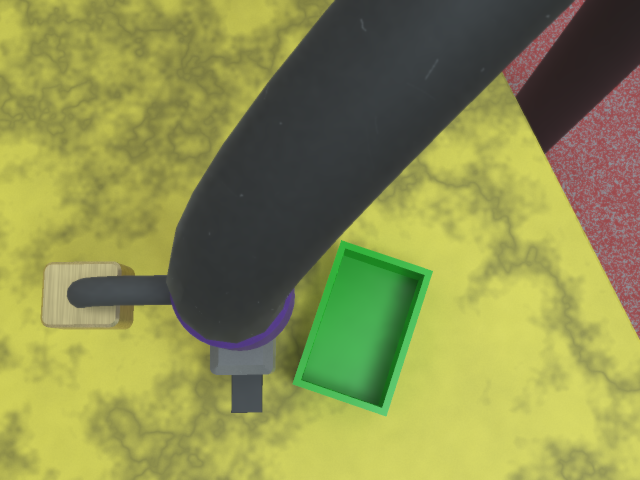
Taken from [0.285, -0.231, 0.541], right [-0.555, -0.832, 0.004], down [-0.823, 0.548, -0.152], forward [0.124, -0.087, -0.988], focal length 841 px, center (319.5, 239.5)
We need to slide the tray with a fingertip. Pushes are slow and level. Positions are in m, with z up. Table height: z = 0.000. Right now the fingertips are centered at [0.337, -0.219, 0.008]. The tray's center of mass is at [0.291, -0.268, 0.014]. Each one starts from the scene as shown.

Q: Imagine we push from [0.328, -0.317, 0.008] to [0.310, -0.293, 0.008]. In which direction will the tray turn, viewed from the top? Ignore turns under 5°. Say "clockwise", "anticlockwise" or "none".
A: none

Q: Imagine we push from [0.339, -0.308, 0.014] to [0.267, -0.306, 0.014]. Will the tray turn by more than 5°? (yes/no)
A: yes

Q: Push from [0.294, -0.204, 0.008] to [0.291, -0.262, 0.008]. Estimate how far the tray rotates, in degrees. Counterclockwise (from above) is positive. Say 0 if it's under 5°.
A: 19

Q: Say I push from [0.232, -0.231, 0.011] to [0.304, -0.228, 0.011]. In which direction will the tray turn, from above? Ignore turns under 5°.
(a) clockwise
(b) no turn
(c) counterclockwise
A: a
